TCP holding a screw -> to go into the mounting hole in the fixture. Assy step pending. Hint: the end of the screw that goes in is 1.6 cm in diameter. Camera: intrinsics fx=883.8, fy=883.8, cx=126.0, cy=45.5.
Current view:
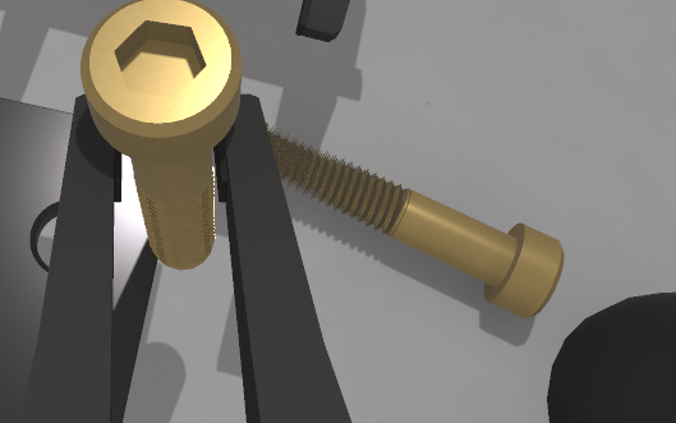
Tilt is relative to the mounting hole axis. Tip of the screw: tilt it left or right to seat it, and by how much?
Left by 7°

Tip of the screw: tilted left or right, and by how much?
Right by 7°

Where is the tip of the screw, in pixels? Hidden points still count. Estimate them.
[181, 238]

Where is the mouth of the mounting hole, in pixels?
[70, 238]

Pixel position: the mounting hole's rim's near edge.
[66, 272]

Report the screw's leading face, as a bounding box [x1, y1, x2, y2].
[152, 209, 212, 268]

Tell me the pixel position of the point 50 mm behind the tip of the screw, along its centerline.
[172, 159]

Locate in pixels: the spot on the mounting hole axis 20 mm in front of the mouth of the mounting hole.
[67, 211]

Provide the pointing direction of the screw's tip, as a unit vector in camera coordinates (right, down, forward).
[0.09, 0.49, 0.87]

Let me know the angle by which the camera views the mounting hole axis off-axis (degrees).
17 degrees

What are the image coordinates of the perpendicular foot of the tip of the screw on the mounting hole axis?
[70, 236]

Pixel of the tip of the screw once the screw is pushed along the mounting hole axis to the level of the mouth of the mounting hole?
[181, 239]
